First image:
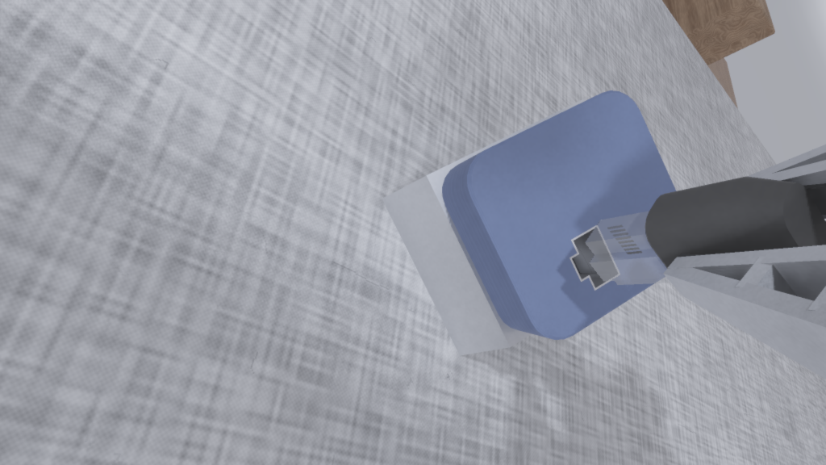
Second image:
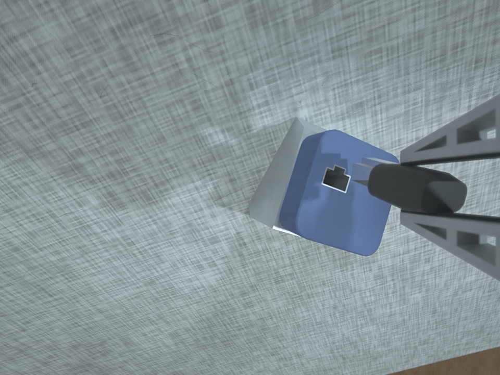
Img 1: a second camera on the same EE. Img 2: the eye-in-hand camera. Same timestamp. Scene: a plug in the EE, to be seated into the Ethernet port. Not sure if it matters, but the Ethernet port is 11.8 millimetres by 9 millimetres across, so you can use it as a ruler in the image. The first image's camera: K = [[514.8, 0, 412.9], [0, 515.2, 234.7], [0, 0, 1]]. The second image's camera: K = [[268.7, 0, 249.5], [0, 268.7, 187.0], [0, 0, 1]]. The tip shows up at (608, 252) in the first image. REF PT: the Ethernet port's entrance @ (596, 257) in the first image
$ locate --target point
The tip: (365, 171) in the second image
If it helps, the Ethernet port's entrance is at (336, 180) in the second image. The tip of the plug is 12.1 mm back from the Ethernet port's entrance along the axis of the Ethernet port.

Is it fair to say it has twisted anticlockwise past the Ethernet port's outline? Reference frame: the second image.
Yes
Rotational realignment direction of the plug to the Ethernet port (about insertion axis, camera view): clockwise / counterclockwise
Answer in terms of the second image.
clockwise
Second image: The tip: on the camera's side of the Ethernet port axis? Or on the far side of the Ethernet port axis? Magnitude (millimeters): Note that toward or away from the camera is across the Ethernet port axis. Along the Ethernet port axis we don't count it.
far side, 4.6 mm
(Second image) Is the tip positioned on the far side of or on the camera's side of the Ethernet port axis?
far side
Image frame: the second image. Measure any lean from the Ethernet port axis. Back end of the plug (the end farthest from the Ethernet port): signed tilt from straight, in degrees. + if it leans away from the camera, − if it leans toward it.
-6°
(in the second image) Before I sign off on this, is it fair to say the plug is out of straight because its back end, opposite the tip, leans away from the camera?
No
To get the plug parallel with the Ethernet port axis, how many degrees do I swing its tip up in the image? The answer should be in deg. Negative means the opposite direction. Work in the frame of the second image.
-12
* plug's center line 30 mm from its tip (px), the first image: (771, 234)
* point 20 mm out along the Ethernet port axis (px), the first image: (660, 255)
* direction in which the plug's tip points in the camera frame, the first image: [-0.47, 0.12, 0.87]
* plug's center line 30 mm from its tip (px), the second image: (428, 192)
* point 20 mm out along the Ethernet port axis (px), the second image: (370, 181)
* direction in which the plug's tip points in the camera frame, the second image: [-0.18, -0.25, 0.95]
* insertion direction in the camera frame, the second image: [-0.29, -0.04, 0.96]
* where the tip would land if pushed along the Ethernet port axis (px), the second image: (345, 172)
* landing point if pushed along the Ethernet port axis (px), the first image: (573, 253)
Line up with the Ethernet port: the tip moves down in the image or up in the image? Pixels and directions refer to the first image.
down
